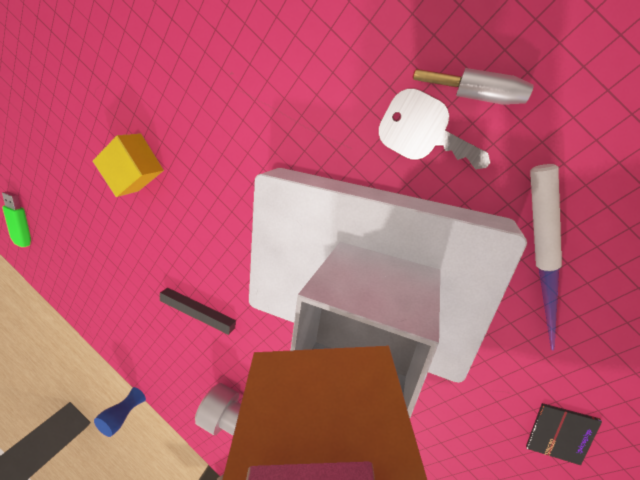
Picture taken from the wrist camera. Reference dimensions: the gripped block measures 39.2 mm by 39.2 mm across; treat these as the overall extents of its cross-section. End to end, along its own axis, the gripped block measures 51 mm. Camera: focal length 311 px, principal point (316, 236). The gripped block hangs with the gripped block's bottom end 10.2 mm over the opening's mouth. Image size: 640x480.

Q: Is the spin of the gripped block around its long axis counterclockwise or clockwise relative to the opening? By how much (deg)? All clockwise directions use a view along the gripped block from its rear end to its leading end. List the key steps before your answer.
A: Across its leading end, its midline runs from (262, 398) to (387, 393)
Matched to the opening, that would run from (262, 390) to (385, 401)
So it's rolled about 11° counterclockwise
Answer: counterclockwise, 11 deg

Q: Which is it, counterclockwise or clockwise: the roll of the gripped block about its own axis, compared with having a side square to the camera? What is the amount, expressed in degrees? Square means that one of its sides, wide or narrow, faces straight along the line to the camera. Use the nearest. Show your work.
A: Across its leading end, its midline runs from (262, 398) to (387, 393)
Square to the camera, that would run from (262, 397) to (386, 394)
So it's rolled about 2° counterclockwise
Answer: counterclockwise, 2 deg

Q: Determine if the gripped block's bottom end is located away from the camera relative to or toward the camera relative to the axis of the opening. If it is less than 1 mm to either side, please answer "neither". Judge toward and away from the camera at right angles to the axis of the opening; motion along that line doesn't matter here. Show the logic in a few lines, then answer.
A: Leading end at (324, 396), opening at (350, 370)
Gap along the axis ≈ 10.2 mm
Pushed straight in, it lands at (334, 372)
Its miss has a component of 9.0 px away from the camera
Scale that way ≈ 2.14 px/mm
Offset = 9.0 / 2.14 = 4.2 mm
Answer: away

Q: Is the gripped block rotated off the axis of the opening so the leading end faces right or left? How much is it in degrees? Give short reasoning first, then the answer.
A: Leading end at (324, 396)
10 mm back along its center line: (325, 426)
If it were straight, that would be at (313, 423)
The difference has a component of 12.7 px right
At about 3.6 px/mm, that's 12.7 / 3.6 = 3.5 mm
Its rear end leans asin(3.5 / 10) = 20° that way, so its leading end points left
Answer: left, 20 deg
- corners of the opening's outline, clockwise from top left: (301, 301), (431, 346), (397, 436), (289, 389)
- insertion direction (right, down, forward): [0.35, -0.35, 0.87]
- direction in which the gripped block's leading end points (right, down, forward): [0.00, -0.41, 0.91]
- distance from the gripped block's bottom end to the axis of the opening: 6.4 mm
